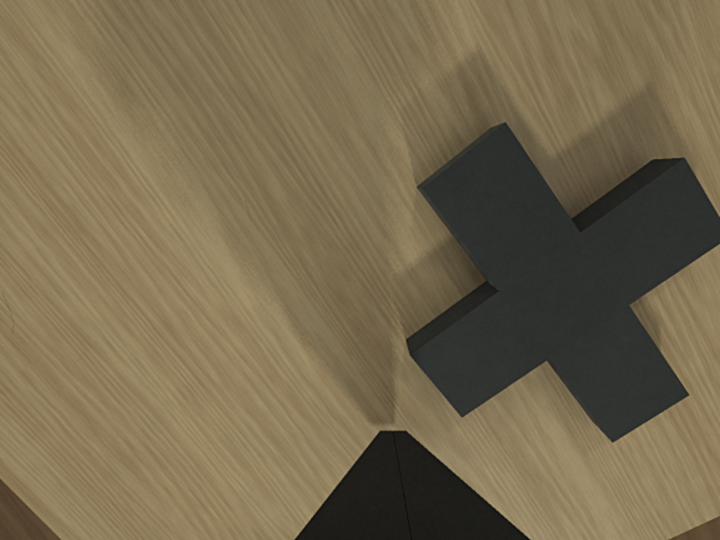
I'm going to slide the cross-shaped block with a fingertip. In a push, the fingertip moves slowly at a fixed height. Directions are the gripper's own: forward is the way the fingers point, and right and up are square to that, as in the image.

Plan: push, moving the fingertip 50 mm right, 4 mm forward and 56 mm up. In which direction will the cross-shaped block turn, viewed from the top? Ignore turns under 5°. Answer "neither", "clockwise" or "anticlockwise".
neither

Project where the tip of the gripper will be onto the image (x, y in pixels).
[552, 289]
